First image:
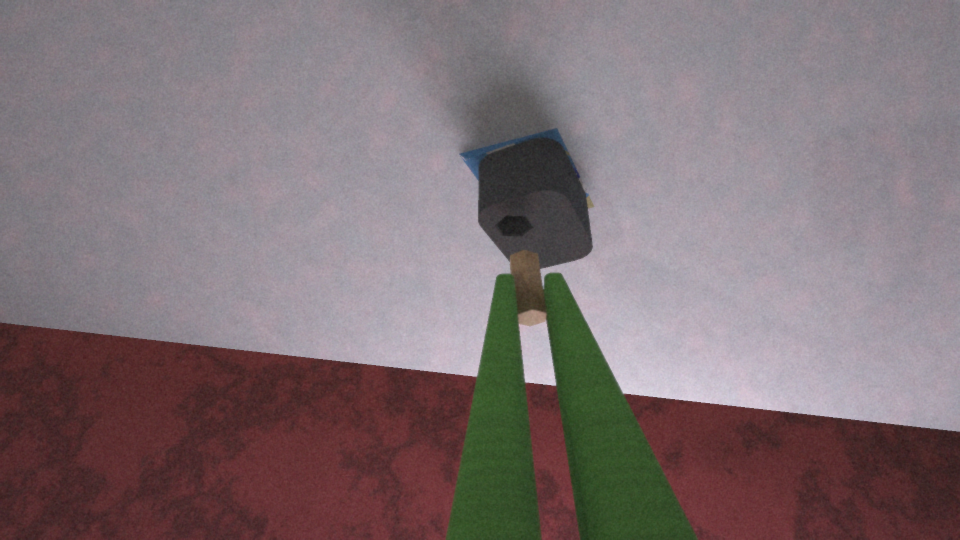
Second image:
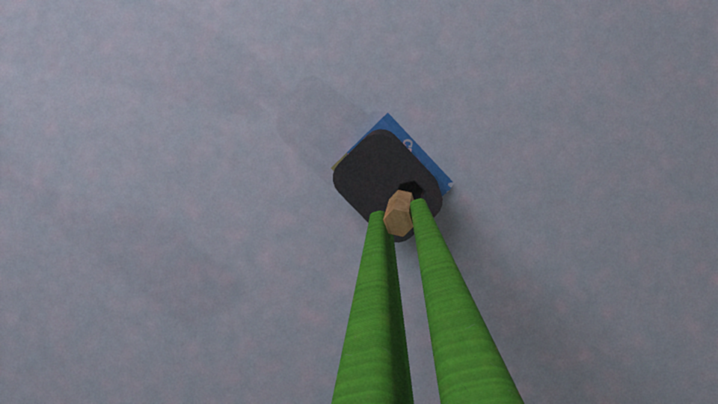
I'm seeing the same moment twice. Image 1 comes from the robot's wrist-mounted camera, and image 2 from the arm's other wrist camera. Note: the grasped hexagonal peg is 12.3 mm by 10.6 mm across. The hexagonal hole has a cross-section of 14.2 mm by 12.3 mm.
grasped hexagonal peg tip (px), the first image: (523, 259)
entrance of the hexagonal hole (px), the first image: (513, 226)
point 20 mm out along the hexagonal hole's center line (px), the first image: (515, 268)
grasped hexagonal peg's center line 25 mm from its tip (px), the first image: (530, 315)
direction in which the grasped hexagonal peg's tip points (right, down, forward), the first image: [-0.06, -0.82, 0.57]
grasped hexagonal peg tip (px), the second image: (402, 202)
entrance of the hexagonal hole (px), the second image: (410, 195)
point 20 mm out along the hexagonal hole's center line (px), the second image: (410, 205)
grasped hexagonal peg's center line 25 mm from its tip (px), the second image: (398, 222)
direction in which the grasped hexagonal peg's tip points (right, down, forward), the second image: [0.15, -0.32, 0.94]
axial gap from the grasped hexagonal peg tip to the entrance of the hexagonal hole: 14.8 mm
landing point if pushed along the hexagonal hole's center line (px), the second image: (402, 194)
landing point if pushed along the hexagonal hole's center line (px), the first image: (522, 228)

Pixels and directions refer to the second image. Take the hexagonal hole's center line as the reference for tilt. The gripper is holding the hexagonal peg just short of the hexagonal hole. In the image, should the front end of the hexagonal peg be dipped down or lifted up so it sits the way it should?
down

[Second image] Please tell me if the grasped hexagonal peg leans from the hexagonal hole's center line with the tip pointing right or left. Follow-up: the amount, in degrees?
right, 3°

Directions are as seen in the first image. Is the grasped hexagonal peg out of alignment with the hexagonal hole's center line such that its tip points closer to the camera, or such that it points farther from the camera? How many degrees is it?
farther, 3°

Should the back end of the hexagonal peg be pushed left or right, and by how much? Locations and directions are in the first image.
Left, 4°
